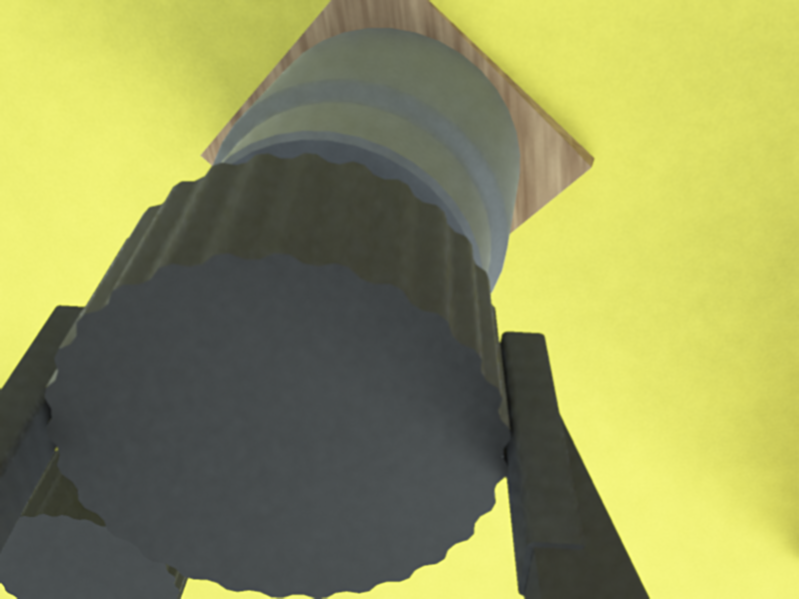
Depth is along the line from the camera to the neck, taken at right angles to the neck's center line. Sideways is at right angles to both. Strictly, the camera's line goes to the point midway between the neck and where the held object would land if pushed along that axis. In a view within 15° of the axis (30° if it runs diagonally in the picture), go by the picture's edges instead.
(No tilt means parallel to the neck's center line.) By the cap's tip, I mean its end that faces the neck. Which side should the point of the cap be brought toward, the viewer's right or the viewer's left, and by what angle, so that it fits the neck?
The viewer's right, 8°
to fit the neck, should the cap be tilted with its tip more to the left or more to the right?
right
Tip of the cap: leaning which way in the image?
Left
